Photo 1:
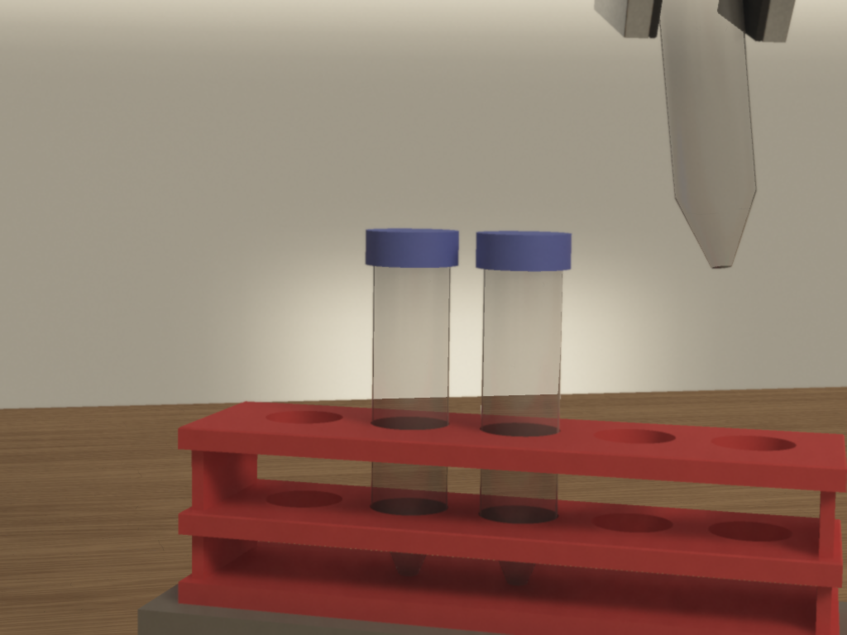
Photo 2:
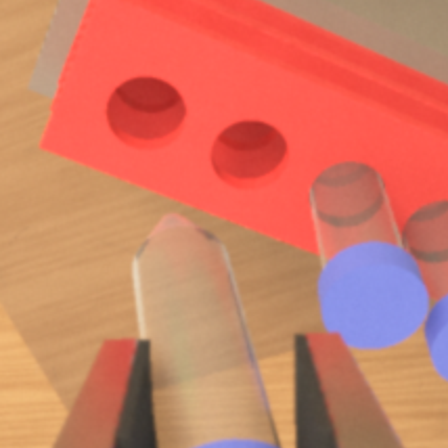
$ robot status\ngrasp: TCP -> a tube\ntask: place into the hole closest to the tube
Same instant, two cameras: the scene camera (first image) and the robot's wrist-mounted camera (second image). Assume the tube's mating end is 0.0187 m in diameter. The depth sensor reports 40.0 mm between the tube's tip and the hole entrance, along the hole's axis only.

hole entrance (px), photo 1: (753, 443)
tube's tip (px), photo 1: (721, 267)
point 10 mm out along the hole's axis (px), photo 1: (754, 399)
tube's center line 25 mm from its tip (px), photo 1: (712, 158)
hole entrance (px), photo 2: (146, 114)
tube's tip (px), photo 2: (172, 223)
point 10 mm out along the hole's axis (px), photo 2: (144, 133)
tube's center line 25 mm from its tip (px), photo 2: (186, 292)
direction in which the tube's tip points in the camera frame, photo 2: [-0.13, -0.55, 0.82]
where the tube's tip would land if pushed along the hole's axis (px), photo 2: (176, 134)
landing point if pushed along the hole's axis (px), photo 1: (715, 439)
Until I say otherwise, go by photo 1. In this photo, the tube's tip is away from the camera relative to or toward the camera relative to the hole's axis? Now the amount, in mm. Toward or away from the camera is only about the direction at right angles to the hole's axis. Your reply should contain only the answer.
3 mm away
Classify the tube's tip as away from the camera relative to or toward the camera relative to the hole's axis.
away
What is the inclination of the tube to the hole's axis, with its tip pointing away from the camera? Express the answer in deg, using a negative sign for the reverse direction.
+4
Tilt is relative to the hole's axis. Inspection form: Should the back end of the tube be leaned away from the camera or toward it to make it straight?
The back end should be leaned 4° away from the camera.
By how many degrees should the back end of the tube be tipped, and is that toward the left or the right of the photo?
6°, toward the right.
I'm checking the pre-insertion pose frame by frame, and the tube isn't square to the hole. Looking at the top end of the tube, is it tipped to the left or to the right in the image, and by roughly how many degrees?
To the left, about 6°
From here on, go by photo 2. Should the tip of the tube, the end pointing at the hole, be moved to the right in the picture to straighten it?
Yes
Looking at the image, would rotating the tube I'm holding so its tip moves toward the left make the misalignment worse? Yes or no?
Yes
